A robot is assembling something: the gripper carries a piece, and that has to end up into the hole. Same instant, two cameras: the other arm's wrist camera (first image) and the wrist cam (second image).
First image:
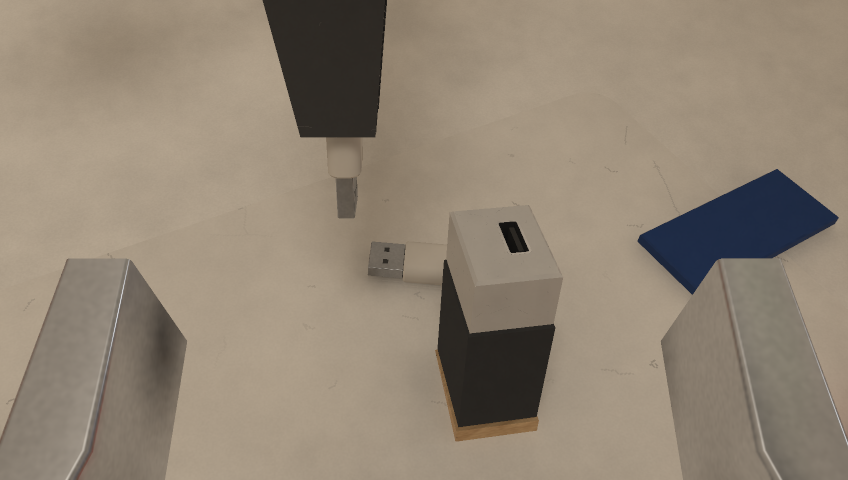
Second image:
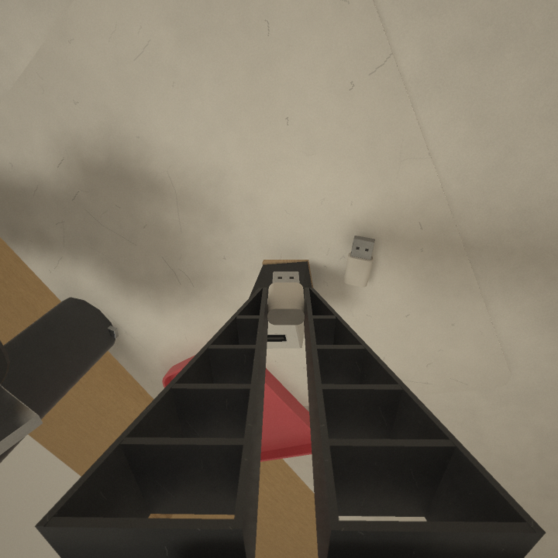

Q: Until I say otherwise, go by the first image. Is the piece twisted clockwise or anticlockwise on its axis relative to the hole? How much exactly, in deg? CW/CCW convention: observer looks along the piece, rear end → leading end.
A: 10.2° clockwise
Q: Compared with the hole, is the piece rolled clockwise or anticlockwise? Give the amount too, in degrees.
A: 10.2° clockwise
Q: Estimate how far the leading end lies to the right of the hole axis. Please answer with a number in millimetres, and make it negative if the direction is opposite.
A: -44.0
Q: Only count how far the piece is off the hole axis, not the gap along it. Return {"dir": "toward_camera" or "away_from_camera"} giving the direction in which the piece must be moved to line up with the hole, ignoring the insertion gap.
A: {"dir": "toward_camera"}
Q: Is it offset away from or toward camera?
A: Away
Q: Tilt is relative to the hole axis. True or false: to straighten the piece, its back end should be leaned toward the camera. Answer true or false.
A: true
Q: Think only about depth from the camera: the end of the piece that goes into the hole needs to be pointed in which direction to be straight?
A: Away from the camera
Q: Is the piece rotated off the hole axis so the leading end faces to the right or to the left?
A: right
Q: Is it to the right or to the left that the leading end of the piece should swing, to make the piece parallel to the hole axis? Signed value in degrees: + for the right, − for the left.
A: -2.1
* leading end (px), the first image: [348, 207]
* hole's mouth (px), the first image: [513, 236]
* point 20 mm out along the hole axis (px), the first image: [522, 174]
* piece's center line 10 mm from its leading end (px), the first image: [346, 173]
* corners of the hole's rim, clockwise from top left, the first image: [497, 222], [516, 221], [529, 251], [510, 253]
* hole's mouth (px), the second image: [274, 338]
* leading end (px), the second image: [285, 275]
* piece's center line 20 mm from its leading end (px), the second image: [285, 300]
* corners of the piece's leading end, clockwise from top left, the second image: [273, 271], [298, 271], [298, 279], [273, 279]
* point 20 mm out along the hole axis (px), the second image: [267, 365]
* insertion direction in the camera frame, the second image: [0.18, -0.55, 0.82]
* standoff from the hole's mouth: 3.0 mm
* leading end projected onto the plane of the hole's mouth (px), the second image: [286, 272]
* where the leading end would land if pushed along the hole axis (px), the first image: [348, 216]
